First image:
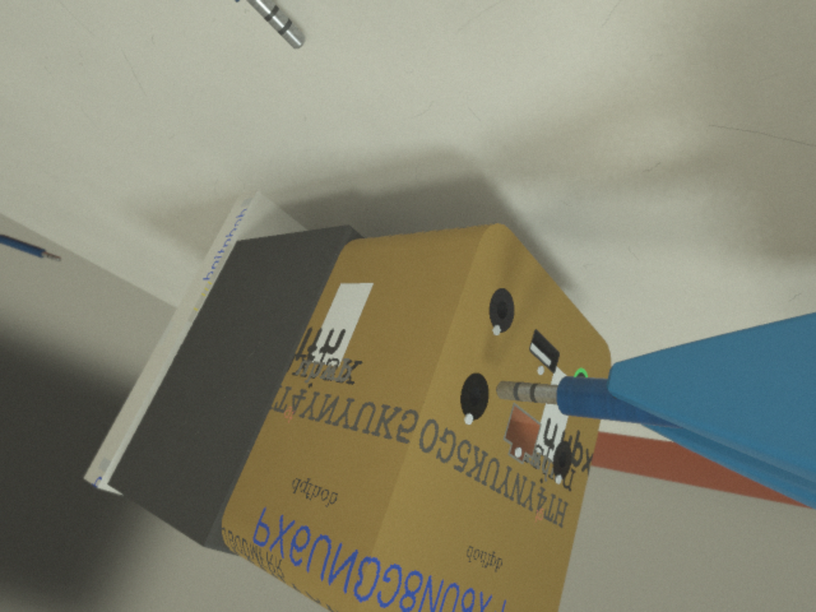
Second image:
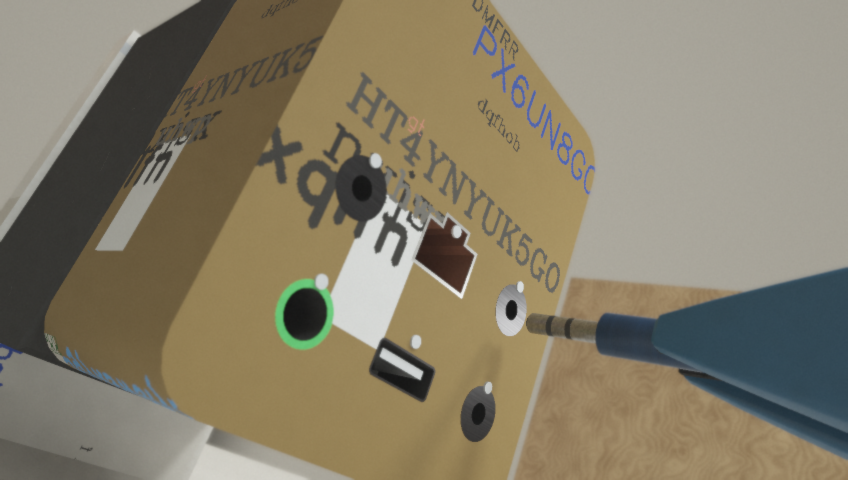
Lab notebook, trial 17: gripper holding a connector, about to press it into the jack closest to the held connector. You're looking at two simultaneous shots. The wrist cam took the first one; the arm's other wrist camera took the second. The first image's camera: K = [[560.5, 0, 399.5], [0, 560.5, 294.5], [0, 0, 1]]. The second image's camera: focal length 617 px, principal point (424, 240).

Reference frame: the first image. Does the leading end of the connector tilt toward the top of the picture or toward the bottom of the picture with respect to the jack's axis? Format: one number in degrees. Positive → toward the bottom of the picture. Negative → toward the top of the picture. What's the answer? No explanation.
+2
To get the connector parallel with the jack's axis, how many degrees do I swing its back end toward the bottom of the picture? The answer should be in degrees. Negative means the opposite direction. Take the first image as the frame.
+2
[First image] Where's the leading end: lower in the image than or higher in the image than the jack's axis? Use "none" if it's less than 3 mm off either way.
none
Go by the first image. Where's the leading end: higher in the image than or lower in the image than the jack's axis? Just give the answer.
Higher
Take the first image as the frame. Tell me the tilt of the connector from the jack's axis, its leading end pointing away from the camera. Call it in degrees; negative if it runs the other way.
+2
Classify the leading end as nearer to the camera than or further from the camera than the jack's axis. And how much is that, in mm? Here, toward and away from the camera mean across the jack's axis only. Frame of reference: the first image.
1.0 mm further
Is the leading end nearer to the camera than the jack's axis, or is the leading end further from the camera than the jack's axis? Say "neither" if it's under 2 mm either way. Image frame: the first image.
neither
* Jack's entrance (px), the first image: (475, 396)
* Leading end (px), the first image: (499, 389)
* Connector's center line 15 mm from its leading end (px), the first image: (571, 396)
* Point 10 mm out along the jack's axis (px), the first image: (519, 403)
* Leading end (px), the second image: (529, 322)
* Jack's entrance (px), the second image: (511, 310)
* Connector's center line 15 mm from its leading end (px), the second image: (611, 334)
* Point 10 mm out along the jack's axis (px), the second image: (559, 314)
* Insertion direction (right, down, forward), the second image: [-0.72, 0.01, 0.70]
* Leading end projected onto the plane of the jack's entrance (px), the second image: (506, 320)
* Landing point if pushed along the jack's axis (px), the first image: (479, 386)
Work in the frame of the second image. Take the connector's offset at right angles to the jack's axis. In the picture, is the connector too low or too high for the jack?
It's too low in the picture.
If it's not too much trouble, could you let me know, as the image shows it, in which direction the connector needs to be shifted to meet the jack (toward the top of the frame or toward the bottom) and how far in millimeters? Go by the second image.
Toward the top of the frame, 1.9 mm
